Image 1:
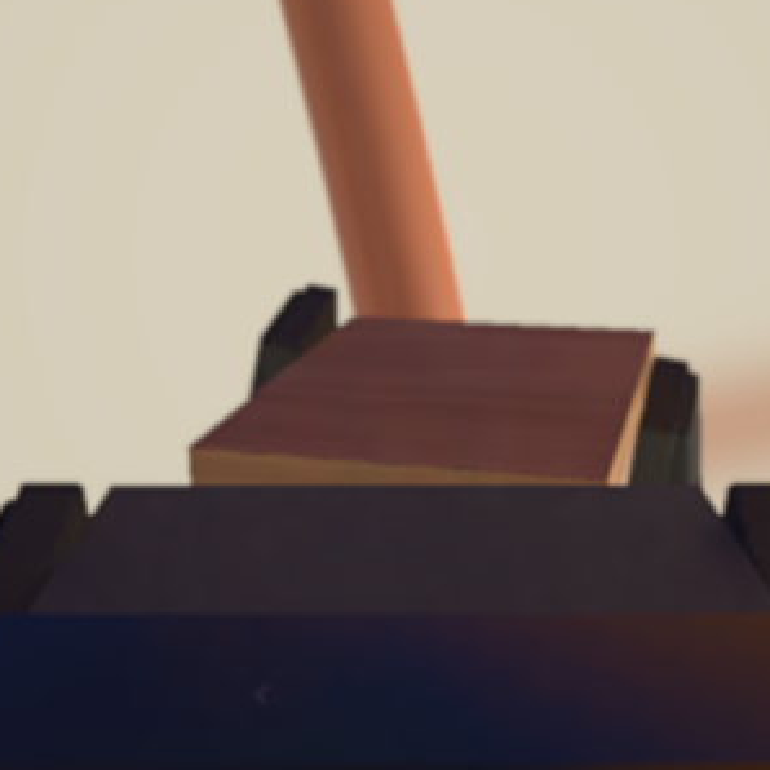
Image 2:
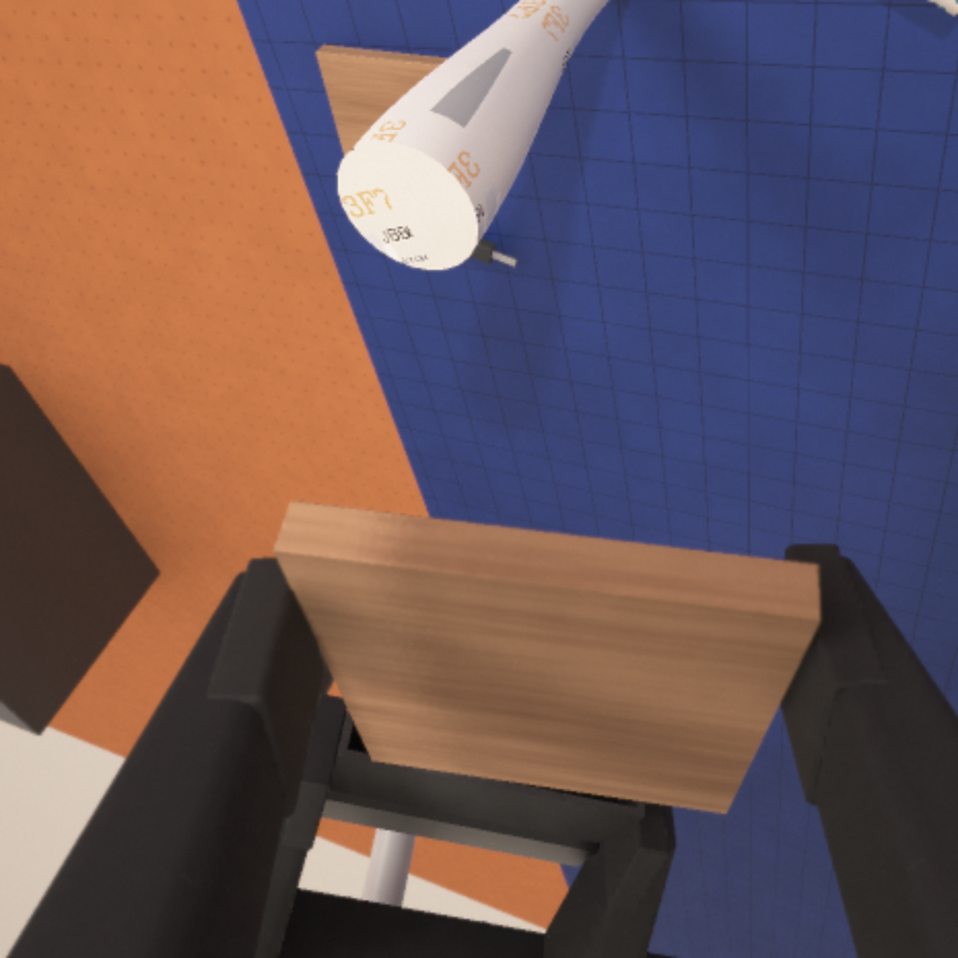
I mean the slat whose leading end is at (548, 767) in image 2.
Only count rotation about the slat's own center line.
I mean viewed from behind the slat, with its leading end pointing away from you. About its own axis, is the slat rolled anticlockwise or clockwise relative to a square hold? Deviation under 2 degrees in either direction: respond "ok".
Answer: Clockwise
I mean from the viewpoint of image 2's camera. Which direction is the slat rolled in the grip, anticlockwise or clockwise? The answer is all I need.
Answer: Clockwise
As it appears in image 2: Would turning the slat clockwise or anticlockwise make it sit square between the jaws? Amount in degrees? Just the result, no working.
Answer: 9 degrees anticlockwise
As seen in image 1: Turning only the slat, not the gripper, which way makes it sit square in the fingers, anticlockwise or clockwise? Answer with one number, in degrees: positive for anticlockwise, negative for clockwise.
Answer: -9
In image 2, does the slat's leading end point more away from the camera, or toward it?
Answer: Away
